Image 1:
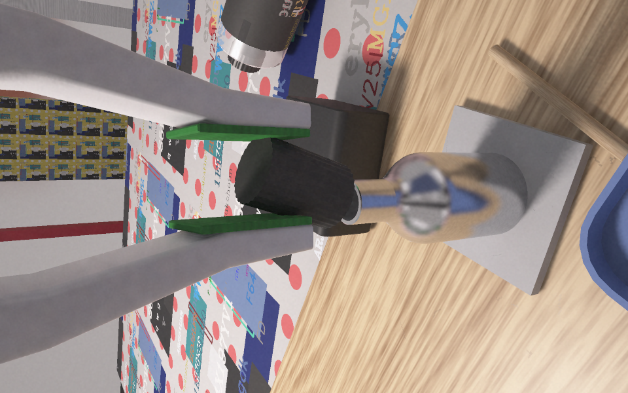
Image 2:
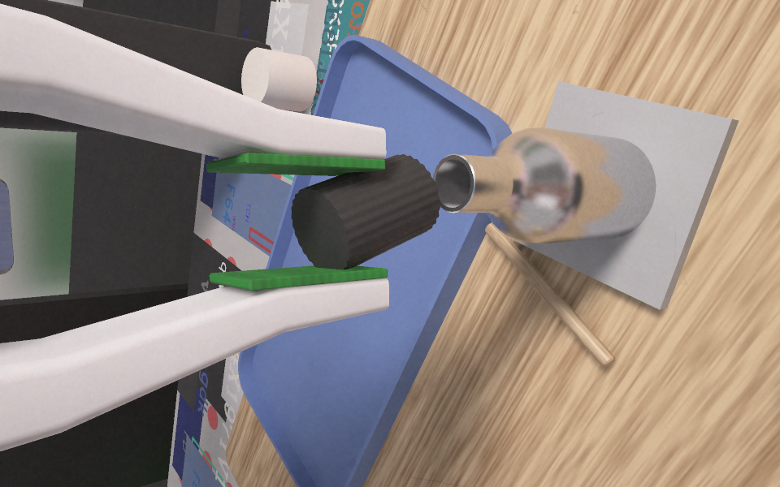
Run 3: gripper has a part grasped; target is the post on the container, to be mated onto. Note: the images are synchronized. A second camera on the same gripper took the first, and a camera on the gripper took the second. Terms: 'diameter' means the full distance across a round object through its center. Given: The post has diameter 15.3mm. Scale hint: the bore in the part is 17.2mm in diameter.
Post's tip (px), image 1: (347,202)
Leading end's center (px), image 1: (332,195)
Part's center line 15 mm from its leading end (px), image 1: (293,182)
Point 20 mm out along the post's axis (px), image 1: (296,205)
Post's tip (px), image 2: (452,183)
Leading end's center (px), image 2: (409,194)
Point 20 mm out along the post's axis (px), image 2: (394,181)
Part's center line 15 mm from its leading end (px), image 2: (365,212)
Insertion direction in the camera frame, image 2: [0.76, -0.03, 0.65]
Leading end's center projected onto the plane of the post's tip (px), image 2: (436,194)
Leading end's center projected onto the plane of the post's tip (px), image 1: (357,194)

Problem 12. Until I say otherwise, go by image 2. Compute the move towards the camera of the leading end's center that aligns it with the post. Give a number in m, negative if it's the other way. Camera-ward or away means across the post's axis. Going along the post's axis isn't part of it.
0.005

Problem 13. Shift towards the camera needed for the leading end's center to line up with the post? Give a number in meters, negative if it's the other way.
0.005

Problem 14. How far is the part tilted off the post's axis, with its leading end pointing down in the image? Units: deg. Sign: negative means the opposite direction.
-18

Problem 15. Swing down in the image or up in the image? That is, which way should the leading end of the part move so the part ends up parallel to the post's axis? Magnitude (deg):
18° down
